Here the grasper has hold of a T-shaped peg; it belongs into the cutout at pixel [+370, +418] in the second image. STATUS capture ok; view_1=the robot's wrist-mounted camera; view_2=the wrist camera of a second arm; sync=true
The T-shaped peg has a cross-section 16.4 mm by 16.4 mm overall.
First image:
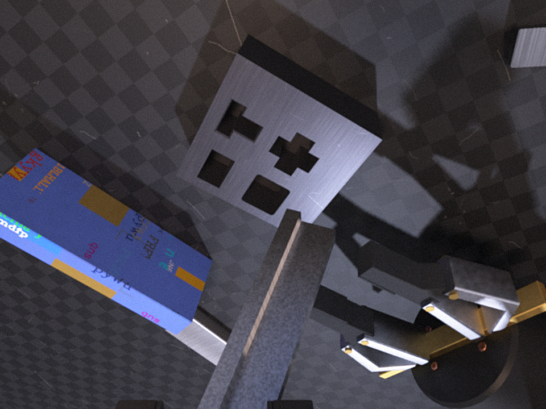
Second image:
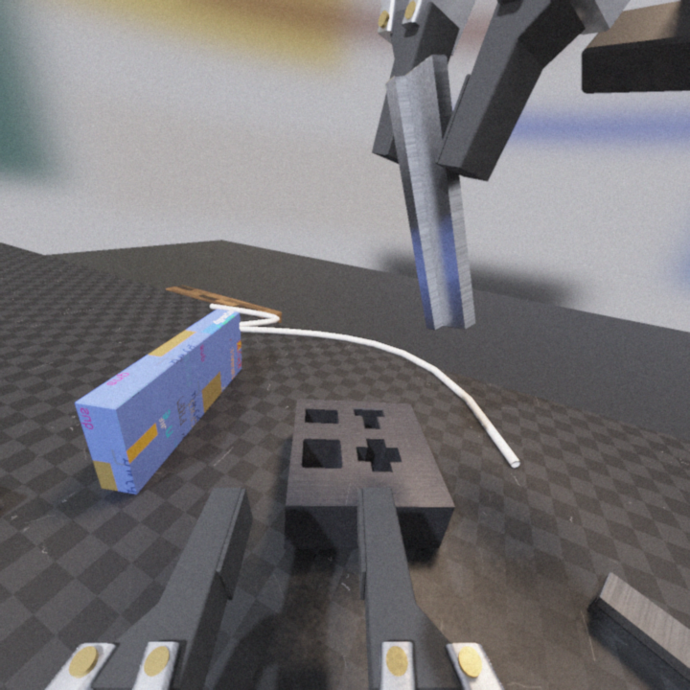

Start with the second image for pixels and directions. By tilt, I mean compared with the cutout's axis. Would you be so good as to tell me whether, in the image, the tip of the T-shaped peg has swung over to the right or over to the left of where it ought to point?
It has swung 21° over to the right.

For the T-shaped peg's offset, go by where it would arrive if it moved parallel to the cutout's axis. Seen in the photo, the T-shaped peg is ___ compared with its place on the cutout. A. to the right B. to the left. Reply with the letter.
A

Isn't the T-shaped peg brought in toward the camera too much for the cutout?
Yes

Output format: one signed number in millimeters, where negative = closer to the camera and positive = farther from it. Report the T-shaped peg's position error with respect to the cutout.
-22.4

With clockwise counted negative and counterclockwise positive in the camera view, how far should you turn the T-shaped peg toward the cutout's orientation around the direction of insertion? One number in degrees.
-30°

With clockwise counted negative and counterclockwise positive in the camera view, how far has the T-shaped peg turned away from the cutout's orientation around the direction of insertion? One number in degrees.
+30°

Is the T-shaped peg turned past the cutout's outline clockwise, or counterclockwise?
counterclockwise
